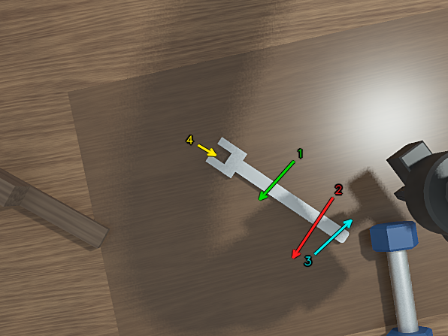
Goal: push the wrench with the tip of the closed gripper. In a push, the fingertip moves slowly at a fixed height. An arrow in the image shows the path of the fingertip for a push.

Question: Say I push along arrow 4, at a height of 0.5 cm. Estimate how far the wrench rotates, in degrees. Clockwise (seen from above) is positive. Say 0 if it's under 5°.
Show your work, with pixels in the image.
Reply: The push goes from [198, 145] to [215, 155].
In the image, it goes mostly right.
The center of mass is at [273, 189].
The push's line passes through the center of mass.
Pushing right, through the center of mass, slides it with almost no turn.
Answer: 0
